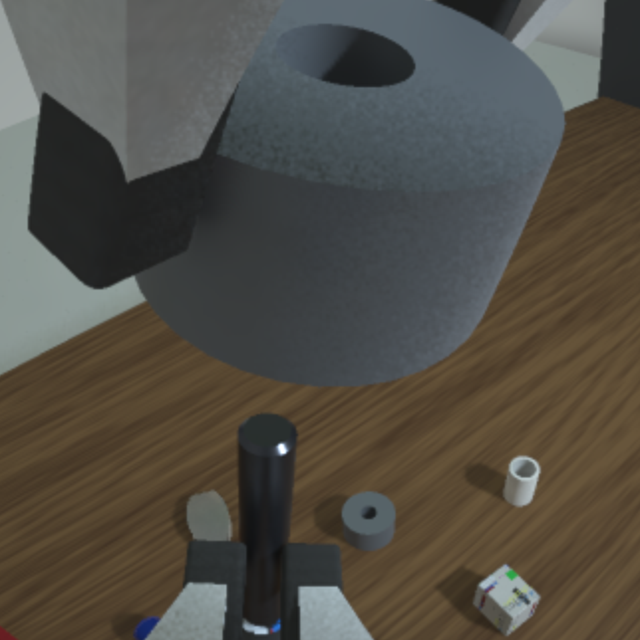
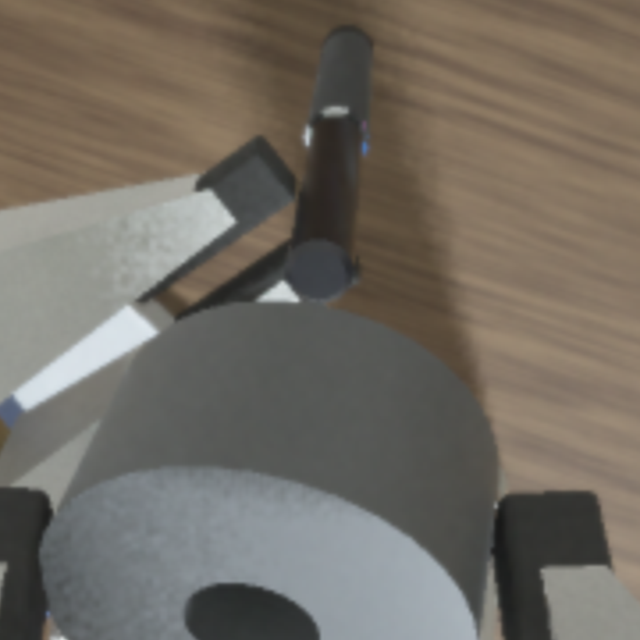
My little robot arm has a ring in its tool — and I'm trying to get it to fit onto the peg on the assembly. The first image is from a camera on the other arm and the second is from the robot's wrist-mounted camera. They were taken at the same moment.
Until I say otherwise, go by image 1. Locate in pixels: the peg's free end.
(267, 429)
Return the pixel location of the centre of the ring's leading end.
(313, 238)
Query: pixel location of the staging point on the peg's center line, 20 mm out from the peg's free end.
(271, 309)
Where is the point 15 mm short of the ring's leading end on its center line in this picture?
(335, 115)
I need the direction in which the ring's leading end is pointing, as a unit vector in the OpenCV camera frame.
[-0.08, 0.61, 0.79]
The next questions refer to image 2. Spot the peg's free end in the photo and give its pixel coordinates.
(318, 274)
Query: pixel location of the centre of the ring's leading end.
(303, 457)
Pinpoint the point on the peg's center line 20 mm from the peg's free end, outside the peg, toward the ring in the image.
(307, 357)
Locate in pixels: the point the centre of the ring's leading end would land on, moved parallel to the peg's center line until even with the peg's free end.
(321, 312)
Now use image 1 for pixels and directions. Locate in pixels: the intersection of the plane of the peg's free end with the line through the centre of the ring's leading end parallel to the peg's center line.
(298, 445)
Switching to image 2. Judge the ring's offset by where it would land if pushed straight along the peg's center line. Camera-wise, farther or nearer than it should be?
Farther
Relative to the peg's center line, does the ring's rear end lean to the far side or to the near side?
Far side
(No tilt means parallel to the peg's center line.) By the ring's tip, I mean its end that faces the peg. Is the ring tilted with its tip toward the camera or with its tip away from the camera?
It's tilted 11° with its tip toward the camera.
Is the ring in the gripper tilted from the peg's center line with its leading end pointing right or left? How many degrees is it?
7 degrees right
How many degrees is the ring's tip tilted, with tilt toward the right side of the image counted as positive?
7°
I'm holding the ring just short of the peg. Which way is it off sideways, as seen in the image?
Right.
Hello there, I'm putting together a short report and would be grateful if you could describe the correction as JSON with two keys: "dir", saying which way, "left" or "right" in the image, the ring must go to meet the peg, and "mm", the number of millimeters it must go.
{"dir": "left", "mm": 0.8}
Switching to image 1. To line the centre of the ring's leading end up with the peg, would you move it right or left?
Left
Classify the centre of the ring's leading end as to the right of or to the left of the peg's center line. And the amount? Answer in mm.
4.2 mm right
